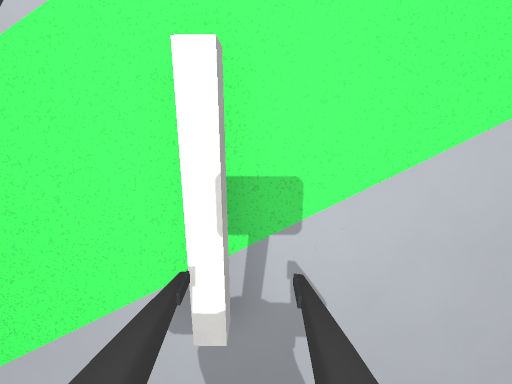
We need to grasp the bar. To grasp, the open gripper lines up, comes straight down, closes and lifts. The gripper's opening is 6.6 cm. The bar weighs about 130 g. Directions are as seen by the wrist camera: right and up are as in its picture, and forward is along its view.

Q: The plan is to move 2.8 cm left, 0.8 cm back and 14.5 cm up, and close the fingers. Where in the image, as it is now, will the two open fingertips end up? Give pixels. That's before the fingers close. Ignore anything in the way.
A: (140, 43) and (248, 44)

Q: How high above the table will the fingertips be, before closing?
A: 1.1 cm

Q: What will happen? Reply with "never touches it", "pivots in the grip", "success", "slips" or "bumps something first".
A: success
